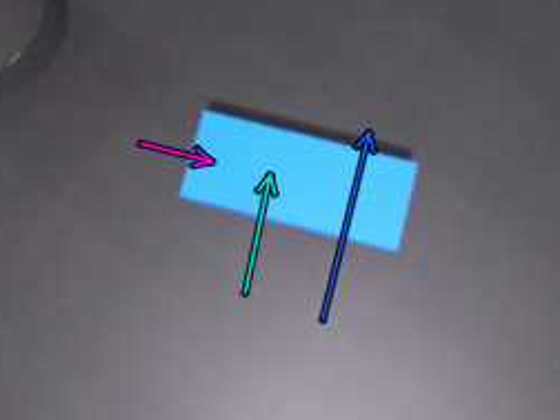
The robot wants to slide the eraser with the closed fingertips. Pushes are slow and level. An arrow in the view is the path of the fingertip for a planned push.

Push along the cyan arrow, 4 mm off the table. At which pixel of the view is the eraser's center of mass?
(300, 182)

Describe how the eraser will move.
It slides, and turns clockwise by about 25° (seen from above).
